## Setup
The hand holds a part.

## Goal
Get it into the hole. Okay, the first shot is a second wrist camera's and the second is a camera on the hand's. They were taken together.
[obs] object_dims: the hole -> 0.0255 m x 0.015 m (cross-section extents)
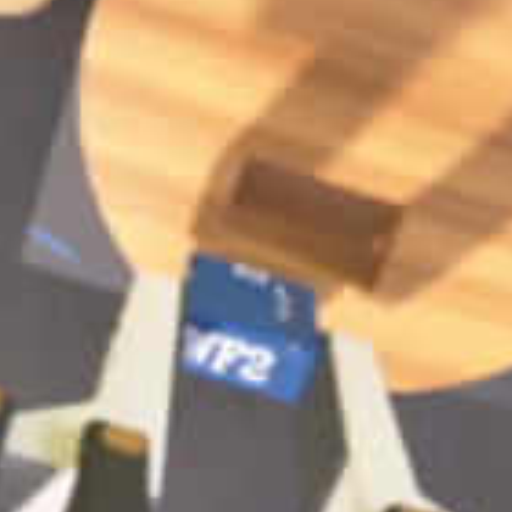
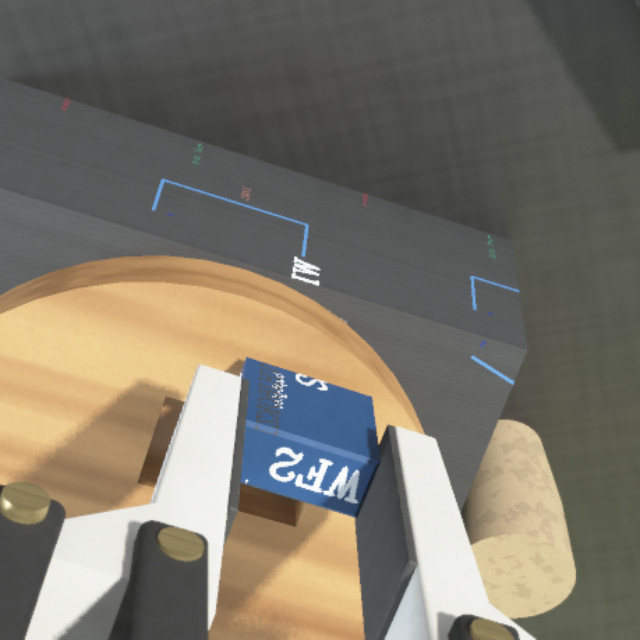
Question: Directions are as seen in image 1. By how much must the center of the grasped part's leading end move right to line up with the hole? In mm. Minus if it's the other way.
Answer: 10.5

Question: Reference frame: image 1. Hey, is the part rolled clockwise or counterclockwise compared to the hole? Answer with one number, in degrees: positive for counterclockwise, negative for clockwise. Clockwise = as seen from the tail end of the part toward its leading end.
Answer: -1

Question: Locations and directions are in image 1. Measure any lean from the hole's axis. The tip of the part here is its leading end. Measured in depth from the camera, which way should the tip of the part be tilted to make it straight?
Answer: Toward the camera

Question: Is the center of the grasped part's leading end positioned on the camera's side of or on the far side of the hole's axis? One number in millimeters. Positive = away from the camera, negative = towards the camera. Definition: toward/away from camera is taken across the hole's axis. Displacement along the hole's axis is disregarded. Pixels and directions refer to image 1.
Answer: 10.4

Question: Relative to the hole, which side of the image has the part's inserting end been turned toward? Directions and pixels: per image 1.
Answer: Left

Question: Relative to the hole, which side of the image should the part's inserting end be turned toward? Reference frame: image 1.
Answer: Right

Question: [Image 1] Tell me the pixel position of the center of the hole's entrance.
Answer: [310, 226]

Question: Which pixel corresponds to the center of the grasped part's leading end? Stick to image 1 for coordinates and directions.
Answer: [242, 293]

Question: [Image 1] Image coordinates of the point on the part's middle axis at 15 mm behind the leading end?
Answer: [242, 339]

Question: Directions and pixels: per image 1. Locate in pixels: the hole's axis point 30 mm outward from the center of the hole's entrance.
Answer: [318, 322]

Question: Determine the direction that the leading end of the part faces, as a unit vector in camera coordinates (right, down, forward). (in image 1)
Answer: [-0.02, -0.31, 0.95]

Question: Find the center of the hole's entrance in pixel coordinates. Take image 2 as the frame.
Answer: [232, 462]

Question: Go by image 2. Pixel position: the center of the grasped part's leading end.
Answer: [299, 401]

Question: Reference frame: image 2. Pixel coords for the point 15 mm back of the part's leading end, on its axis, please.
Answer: [299, 450]

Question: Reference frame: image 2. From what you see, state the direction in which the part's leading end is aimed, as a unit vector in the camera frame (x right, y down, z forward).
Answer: [-0.02, -0.31, 0.95]

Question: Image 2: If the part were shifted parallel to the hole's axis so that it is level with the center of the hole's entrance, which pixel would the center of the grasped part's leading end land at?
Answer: [299, 397]

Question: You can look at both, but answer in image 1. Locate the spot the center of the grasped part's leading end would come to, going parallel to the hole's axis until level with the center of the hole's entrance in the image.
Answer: [242, 289]
